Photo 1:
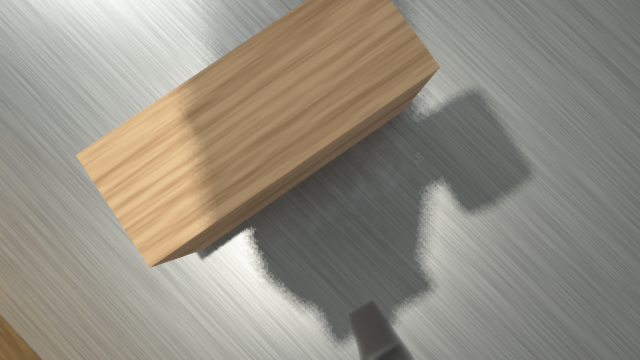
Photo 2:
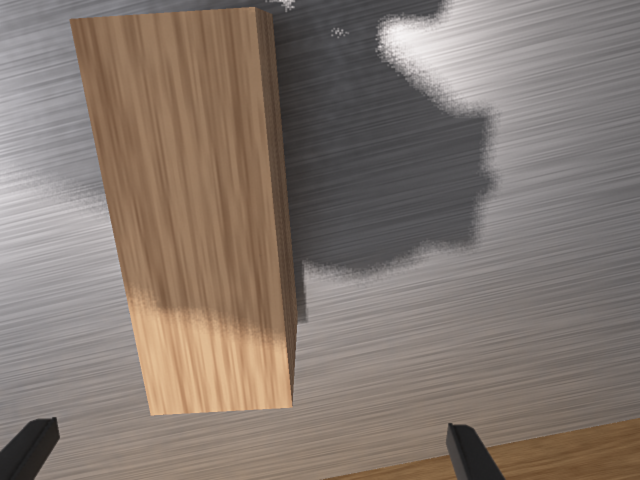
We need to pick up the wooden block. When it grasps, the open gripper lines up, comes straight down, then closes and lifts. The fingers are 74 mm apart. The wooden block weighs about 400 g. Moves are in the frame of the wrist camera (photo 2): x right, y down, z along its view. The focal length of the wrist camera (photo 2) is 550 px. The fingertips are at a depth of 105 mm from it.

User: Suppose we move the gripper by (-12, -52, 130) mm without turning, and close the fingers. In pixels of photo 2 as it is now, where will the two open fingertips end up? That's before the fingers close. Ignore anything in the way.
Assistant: (176, 200) and (349, 204)

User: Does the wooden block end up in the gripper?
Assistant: No.
